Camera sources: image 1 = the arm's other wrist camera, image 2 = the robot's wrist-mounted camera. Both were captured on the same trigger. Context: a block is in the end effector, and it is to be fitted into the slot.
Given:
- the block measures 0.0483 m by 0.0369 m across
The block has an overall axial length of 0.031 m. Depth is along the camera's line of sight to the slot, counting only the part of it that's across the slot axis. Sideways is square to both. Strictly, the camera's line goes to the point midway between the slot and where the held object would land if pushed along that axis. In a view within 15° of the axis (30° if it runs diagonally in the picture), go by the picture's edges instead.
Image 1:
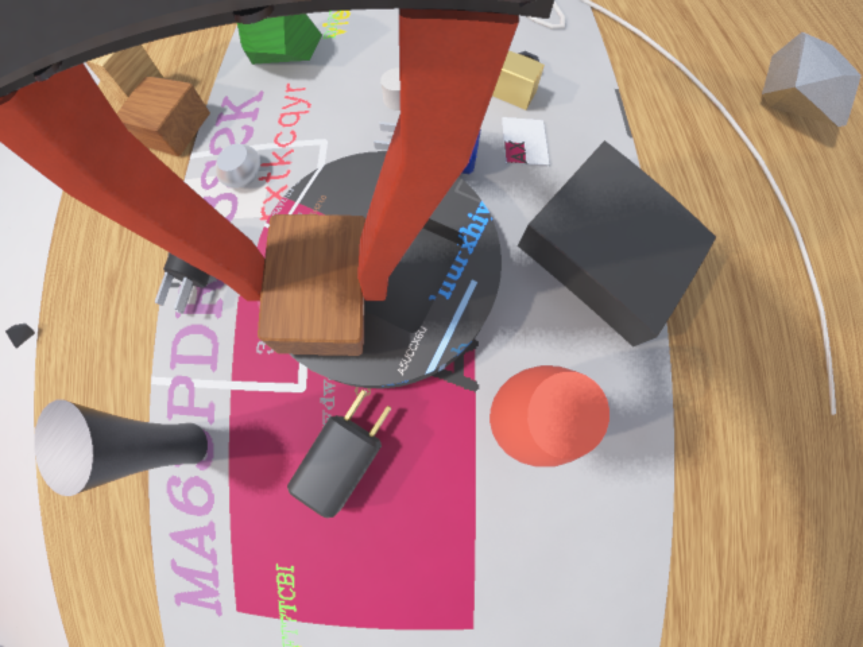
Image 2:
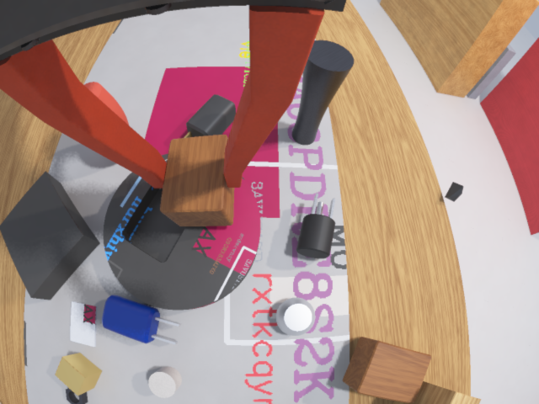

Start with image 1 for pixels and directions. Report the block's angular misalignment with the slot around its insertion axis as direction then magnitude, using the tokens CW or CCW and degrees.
CCW 26.7
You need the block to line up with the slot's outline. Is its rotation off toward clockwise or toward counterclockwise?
It's off toward counterclockwise.
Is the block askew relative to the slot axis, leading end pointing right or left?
Left
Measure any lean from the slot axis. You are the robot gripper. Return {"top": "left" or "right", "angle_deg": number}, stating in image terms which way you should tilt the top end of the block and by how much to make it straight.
{"top": "left", "angle_deg": 7.3}
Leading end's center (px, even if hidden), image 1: (320,298)
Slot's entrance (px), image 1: (402,264)
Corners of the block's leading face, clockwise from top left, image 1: (285,246), (363,248), (360,353), (276,351)
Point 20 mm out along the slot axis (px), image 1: (399,247)
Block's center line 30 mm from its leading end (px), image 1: (312,274)
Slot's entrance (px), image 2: (159,218)
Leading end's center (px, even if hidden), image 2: (207,191)
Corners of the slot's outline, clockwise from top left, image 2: (157,176), (202,199), (164,264), (119,236)
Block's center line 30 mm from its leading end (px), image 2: (193,171)
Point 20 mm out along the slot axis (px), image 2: (150,208)
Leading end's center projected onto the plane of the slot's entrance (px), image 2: (208,195)
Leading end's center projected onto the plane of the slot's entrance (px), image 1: (324,302)
